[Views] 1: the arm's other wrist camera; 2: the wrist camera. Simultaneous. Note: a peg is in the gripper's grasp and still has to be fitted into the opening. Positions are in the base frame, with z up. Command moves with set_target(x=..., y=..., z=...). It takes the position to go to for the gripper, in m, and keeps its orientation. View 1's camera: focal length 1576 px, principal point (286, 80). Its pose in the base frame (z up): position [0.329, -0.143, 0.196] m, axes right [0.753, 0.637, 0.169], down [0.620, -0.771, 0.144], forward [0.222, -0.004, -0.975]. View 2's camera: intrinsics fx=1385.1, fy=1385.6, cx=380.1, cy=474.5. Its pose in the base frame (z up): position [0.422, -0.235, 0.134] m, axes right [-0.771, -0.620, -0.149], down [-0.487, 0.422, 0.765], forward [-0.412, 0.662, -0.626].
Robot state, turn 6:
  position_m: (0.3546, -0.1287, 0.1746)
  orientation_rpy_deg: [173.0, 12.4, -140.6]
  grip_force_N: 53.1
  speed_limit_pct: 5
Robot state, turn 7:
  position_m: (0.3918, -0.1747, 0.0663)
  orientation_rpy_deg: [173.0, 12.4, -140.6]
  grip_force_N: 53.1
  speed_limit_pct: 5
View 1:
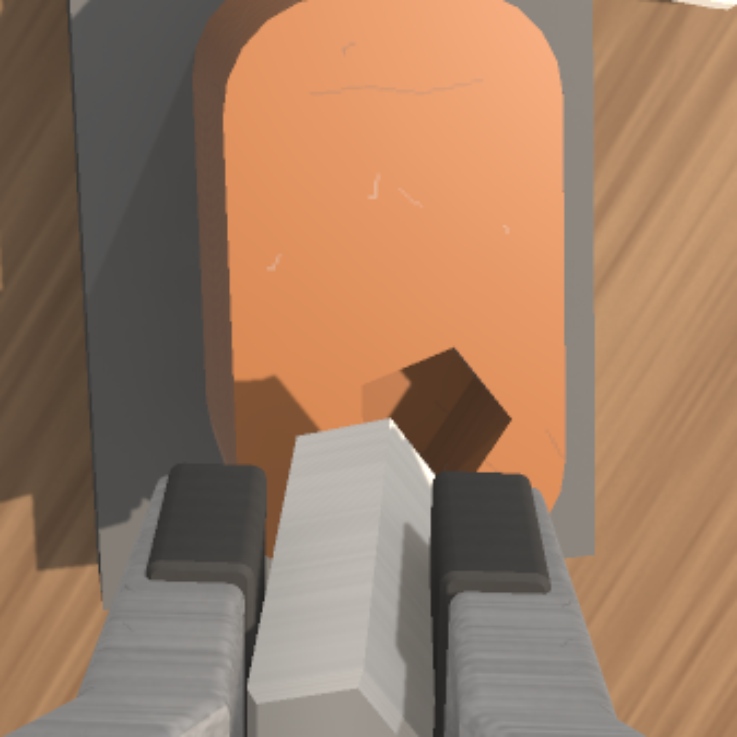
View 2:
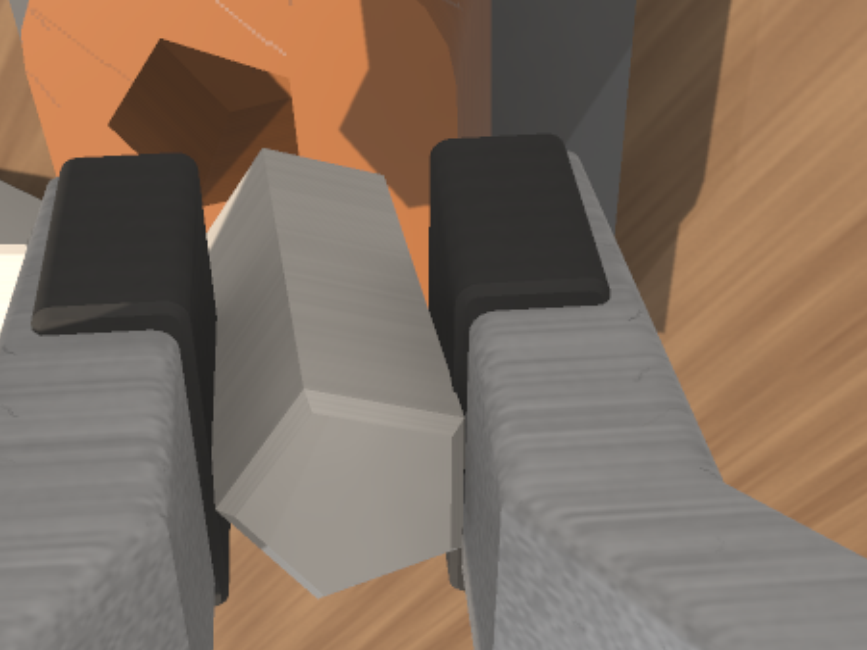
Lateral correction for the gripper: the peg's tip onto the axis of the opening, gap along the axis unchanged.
set_target(x=0.3994, y=-0.1684, z=0.0663)
